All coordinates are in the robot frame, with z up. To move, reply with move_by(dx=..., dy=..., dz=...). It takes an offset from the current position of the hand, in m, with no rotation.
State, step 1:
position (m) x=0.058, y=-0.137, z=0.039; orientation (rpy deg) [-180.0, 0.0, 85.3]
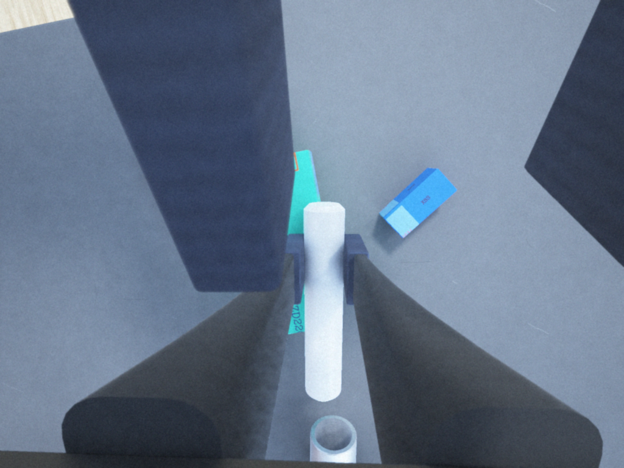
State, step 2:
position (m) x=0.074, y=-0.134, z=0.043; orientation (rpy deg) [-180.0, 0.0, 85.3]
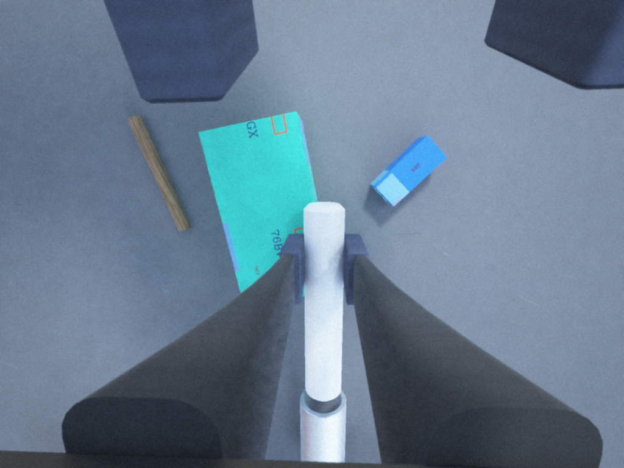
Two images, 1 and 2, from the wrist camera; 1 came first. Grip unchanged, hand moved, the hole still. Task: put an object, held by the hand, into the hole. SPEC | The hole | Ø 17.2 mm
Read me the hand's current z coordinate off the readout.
0.043 m

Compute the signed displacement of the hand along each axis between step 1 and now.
x=0.016, y=0.003, z=0.004

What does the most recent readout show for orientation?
[-180.0, 0.0, 85.3]
